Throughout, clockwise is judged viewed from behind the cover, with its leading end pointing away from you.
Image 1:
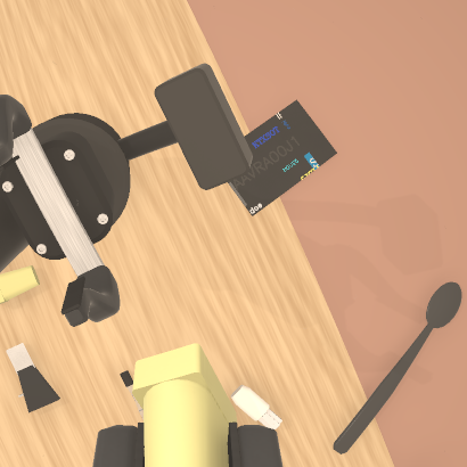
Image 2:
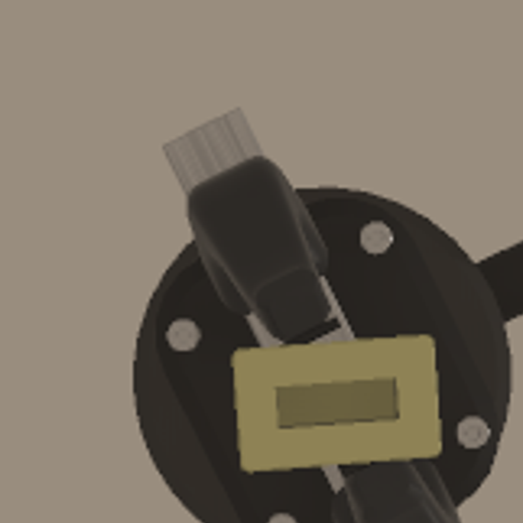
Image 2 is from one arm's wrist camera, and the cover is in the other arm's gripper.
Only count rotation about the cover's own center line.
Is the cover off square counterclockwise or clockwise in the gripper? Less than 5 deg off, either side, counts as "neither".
counterclockwise
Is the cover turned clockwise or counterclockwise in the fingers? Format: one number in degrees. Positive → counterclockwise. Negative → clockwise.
22
